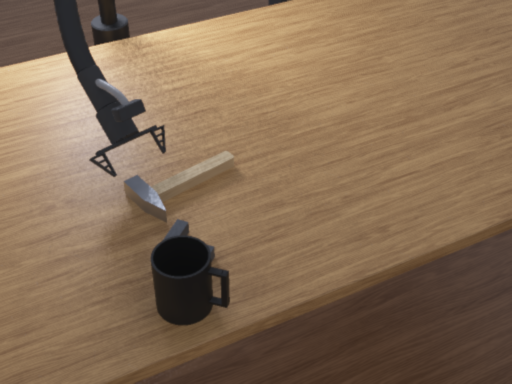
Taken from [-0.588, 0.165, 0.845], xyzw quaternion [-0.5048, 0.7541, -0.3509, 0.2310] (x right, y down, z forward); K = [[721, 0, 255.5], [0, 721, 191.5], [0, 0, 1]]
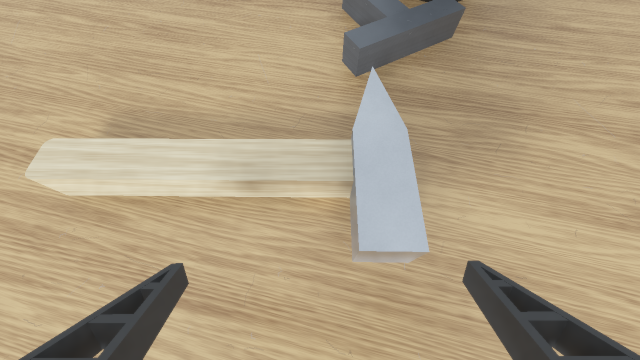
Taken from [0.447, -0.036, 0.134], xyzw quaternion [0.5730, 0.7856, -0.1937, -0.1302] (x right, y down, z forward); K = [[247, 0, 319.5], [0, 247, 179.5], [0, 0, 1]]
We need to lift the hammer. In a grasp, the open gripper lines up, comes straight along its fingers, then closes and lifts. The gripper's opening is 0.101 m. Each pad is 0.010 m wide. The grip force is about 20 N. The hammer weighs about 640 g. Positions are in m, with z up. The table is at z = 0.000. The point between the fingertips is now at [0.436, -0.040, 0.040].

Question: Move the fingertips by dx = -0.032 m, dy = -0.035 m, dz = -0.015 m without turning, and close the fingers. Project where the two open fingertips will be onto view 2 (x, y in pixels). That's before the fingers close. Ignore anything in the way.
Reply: [174, 189] and [378, 186]

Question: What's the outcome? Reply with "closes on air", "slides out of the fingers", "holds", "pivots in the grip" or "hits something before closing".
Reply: hits something before closing

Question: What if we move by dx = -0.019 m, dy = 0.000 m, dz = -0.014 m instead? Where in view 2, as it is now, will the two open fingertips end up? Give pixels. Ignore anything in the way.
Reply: [225, 234] and [450, 232]

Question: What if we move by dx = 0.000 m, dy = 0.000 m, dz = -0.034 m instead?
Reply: [220, 281] and [429, 279]

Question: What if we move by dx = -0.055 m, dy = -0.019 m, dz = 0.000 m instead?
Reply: [215, 142] and [430, 139]
